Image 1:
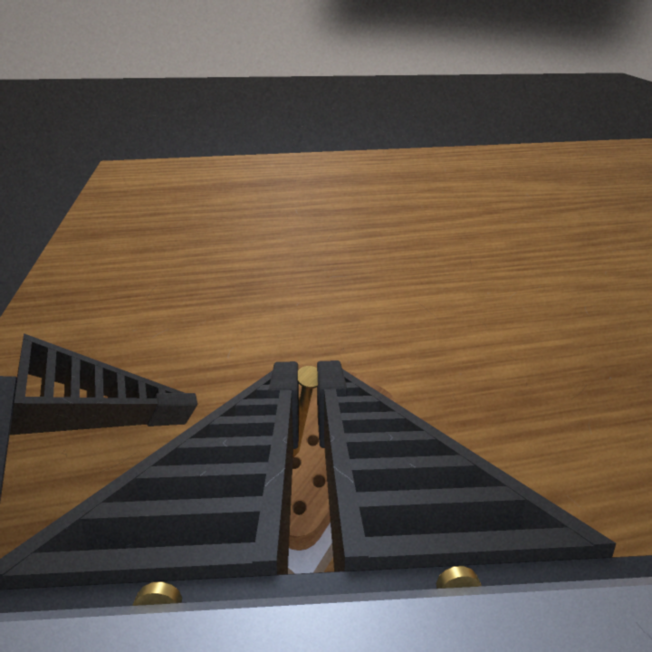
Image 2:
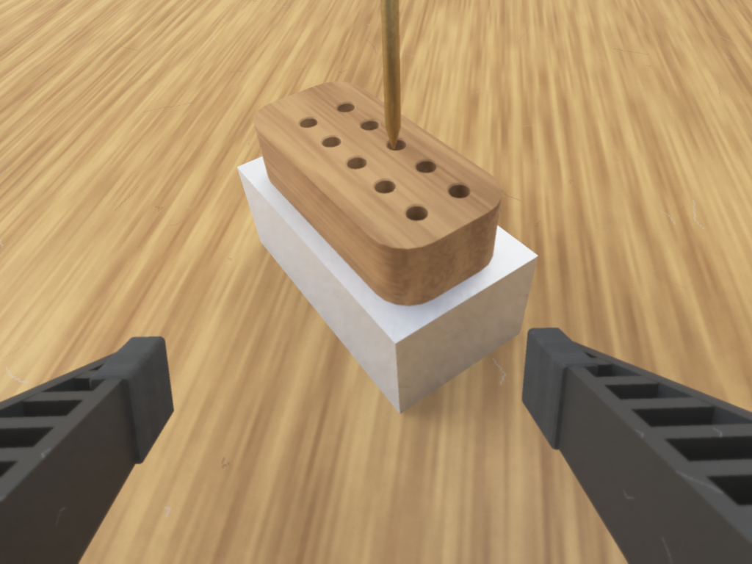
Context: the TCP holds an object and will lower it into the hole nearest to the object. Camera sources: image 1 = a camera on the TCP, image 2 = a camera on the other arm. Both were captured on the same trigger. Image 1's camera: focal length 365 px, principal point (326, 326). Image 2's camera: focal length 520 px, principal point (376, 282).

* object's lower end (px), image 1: (293, 456)
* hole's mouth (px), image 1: (294, 462)
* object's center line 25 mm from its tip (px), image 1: (300, 423)
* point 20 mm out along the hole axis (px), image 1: (292, 440)
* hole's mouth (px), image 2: (385, 185)
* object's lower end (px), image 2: (393, 148)
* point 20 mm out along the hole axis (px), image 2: (380, 112)
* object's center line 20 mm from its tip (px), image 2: (391, 59)
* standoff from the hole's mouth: 11.2 mm
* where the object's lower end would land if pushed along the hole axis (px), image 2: (395, 187)
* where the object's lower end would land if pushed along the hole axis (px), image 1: (294, 468)

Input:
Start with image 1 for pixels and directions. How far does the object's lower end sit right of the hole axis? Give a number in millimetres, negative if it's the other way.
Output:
-0.3

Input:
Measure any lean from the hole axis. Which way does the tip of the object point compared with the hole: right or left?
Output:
Left

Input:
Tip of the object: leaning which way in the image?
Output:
Left

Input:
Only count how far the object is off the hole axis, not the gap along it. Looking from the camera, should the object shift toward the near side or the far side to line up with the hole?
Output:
Far side

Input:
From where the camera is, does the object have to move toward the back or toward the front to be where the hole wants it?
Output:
back
